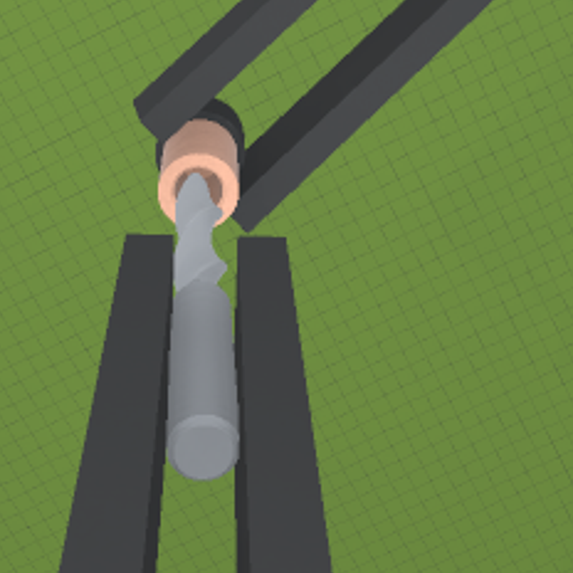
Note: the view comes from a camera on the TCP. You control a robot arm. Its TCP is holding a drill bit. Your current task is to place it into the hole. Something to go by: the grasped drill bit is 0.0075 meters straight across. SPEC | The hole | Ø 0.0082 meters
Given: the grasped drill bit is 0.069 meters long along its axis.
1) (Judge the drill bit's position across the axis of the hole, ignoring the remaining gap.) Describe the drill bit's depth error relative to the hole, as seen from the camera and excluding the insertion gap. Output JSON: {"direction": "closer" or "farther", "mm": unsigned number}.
{"direction": "closer", "mm": 3}
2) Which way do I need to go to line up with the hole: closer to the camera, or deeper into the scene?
Deeper into the scene.
